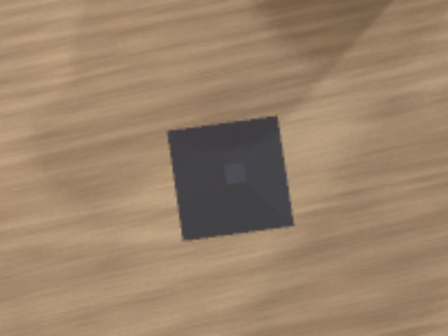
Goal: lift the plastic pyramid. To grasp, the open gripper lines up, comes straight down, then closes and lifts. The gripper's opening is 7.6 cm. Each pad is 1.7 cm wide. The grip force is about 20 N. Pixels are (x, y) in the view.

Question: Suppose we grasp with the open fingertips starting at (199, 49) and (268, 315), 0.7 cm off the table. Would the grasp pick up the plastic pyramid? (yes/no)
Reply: no
